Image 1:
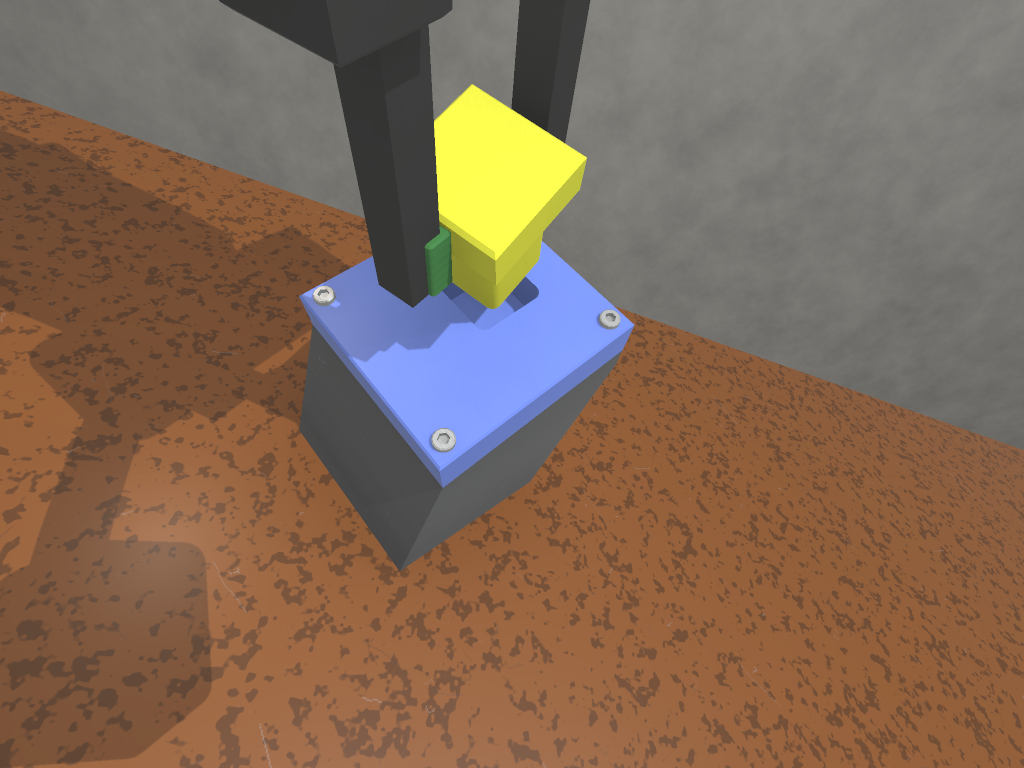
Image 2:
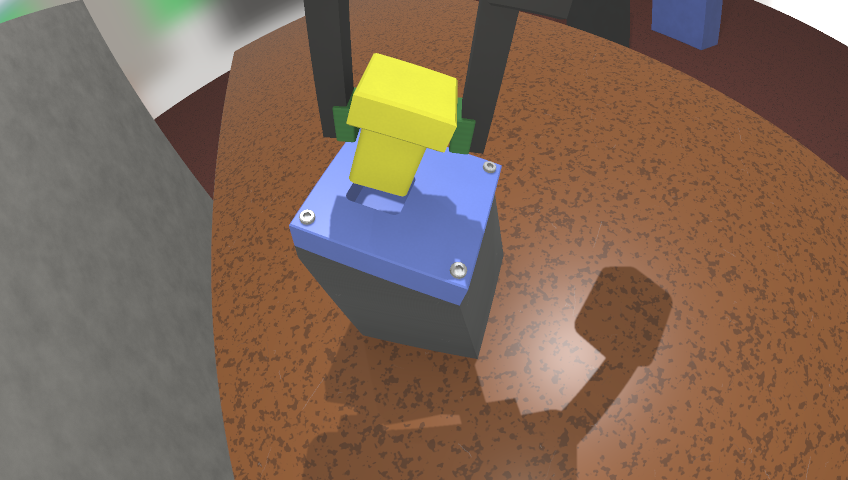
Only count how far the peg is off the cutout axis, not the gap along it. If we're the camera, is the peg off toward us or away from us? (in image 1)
away from us
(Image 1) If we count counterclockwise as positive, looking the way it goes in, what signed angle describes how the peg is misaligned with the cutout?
12°
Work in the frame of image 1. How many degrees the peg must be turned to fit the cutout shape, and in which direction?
12° clockwise
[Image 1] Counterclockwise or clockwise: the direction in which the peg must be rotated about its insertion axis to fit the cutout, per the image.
clockwise
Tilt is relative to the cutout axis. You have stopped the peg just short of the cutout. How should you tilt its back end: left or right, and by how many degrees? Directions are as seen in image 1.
Right, 2°
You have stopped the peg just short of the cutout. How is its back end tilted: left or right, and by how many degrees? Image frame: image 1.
Left, 2°
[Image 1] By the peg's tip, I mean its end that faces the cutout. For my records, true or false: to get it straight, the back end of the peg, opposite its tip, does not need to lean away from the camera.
False
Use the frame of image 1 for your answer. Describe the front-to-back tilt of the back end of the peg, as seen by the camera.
Leaning toward the camera
